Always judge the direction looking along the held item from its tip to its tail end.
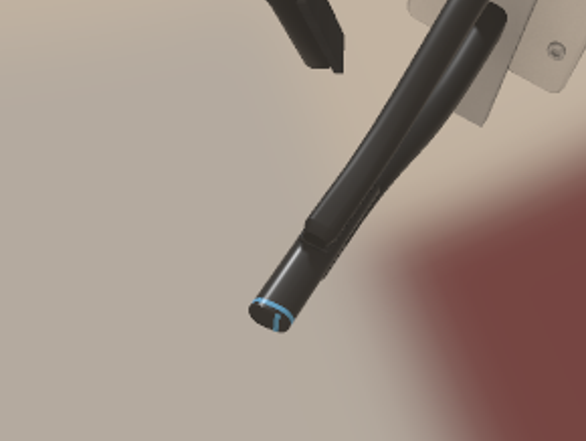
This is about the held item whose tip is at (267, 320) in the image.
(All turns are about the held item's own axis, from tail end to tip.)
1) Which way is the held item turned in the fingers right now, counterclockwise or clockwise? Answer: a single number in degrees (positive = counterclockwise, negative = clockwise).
+3.3
